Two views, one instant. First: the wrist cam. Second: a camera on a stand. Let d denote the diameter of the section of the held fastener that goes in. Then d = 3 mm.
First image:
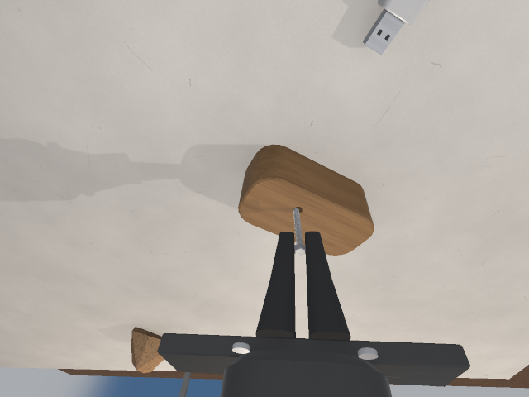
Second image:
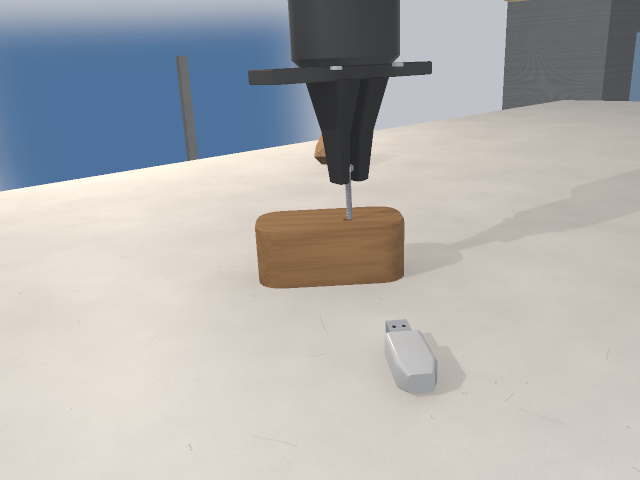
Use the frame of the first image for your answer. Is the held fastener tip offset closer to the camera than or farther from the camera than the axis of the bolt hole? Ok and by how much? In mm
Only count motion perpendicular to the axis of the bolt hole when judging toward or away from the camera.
0 mm
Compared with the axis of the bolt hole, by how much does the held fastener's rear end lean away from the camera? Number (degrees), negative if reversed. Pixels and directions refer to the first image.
-3
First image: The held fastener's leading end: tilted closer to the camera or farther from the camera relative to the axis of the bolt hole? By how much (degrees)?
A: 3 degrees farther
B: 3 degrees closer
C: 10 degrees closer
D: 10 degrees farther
A
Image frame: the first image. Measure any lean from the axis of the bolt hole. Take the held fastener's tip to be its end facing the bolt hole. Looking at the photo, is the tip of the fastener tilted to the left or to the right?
To the left.
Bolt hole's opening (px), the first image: (298, 210)
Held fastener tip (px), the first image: (296, 210)
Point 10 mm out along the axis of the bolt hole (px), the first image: (298, 225)
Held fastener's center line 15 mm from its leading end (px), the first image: (298, 232)
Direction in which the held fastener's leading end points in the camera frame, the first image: [0.02, -0.64, 0.77]
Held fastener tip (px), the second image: (349, 218)
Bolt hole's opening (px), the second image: (347, 219)
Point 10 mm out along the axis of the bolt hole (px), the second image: (347, 199)
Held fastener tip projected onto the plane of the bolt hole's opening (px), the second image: (349, 219)
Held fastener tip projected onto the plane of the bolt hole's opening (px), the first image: (296, 210)
